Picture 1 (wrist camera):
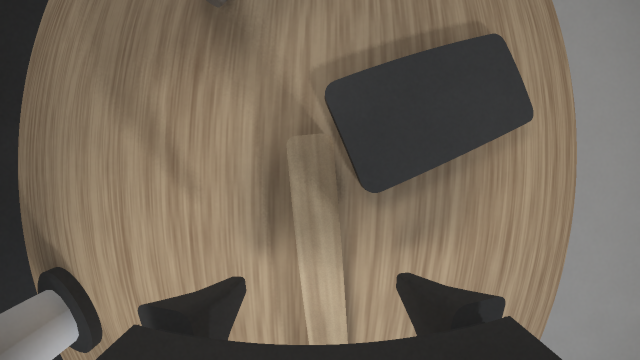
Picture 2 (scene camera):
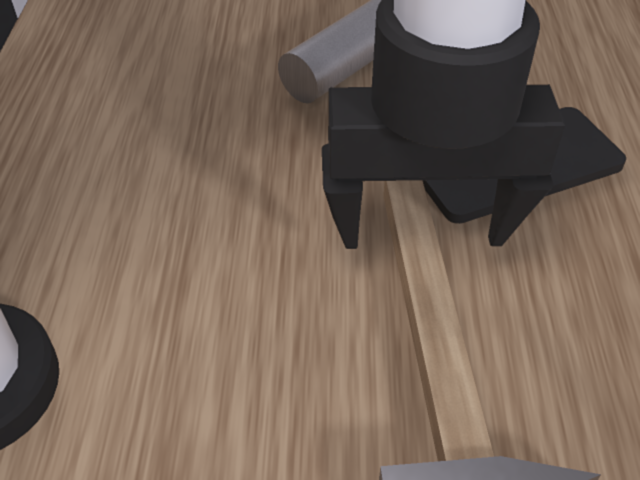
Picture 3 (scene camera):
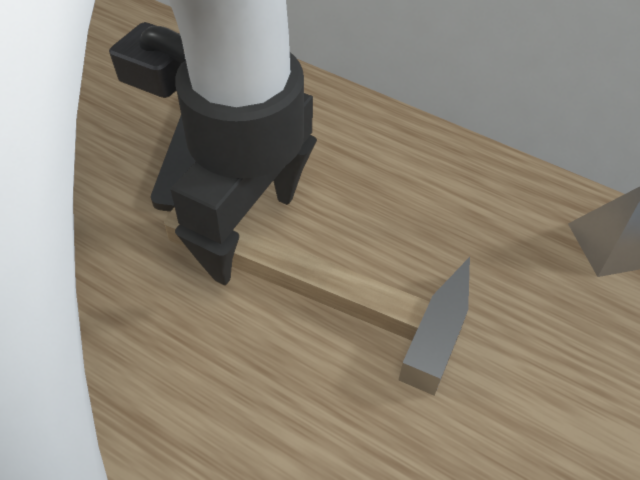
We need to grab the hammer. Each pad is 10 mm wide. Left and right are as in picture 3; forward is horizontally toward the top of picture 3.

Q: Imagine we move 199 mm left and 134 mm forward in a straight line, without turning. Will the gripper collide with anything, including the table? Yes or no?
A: Yes
